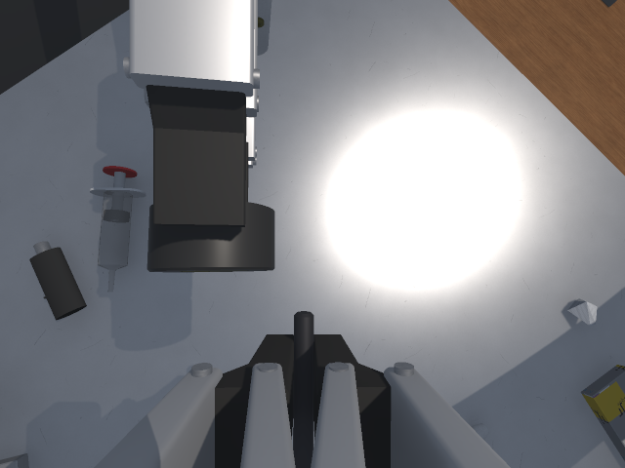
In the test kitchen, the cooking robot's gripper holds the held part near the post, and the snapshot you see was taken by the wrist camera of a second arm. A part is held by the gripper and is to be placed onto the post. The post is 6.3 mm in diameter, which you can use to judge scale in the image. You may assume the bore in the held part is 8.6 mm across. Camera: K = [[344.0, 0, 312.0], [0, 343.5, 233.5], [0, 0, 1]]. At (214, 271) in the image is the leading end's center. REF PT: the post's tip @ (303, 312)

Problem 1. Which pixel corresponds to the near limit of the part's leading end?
(205, 269)
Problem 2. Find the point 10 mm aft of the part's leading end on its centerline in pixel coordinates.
(214, 242)
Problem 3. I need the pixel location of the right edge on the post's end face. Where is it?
(310, 312)
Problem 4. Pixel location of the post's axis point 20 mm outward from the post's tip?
(304, 249)
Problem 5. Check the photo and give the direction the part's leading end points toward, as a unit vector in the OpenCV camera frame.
[0.02, 0.99, -0.12]
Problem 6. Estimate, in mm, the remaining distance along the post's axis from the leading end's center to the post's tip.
12.2 mm
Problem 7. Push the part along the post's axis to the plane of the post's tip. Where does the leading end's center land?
(213, 306)
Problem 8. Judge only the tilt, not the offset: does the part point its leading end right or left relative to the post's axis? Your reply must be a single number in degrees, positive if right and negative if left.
0.4
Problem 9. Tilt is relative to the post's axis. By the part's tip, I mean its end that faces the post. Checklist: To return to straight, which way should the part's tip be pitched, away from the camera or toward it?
The tip should be pitched 5.0° away from the camera.
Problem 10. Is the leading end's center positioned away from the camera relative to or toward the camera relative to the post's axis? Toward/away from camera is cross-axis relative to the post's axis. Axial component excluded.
away
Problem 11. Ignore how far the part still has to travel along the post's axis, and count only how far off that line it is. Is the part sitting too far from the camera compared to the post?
Yes
